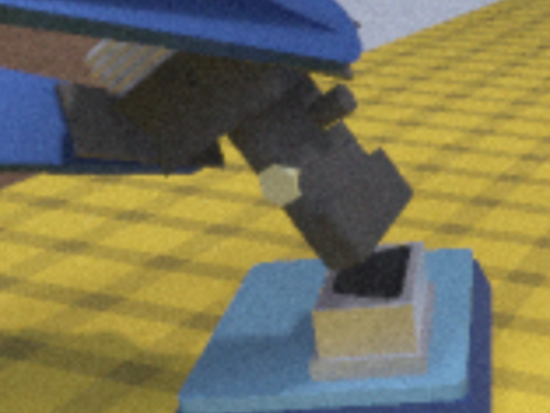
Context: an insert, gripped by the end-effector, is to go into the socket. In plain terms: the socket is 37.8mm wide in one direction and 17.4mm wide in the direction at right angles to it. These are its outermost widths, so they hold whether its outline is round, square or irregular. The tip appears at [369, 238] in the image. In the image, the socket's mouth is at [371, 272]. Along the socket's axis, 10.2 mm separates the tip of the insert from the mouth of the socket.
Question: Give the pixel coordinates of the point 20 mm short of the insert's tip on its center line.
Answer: [318, 170]
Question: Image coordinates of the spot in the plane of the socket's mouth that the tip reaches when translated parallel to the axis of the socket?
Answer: [374, 279]
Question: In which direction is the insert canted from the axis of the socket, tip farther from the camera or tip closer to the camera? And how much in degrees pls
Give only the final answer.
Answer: 5.7° closer
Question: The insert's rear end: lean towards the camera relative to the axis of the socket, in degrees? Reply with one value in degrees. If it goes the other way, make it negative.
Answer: -5.7
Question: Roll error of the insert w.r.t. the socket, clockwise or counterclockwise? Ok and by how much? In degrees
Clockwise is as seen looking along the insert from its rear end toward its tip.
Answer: 18.1° clockwise
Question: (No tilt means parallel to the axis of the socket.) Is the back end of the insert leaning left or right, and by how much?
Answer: Left, 29.4°
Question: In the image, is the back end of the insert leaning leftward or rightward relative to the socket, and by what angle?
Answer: Leftward, 29.4°
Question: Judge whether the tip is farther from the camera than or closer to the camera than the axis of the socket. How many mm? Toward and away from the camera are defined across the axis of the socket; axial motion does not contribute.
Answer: Hard to tell from this view: somewhere between 10.0 mm closer and 2.0 mm farther. I'd look again from closer, or from another side.
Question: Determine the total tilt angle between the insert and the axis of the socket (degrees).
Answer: 29.9
